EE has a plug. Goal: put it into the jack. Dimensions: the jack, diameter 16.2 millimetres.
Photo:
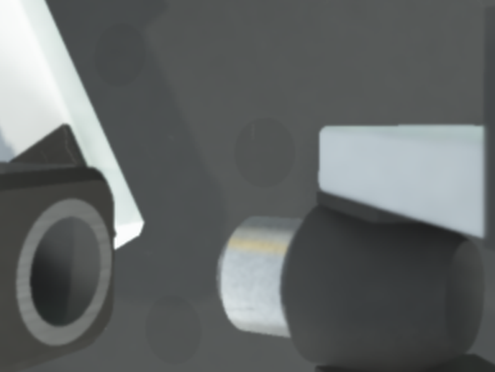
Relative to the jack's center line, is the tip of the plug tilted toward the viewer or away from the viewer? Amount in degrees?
away, 3.5°
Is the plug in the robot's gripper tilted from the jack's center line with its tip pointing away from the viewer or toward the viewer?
away
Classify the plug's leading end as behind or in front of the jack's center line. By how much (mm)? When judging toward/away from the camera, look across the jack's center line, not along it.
behind, 5.4 mm
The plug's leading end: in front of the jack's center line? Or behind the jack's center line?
behind
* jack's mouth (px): (66, 271)
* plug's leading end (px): (239, 271)
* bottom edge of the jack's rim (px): (58, 326)
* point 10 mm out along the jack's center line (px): (121, 277)
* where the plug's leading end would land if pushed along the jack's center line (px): (91, 256)
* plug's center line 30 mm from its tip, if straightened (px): (440, 291)
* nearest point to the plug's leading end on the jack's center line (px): (217, 287)
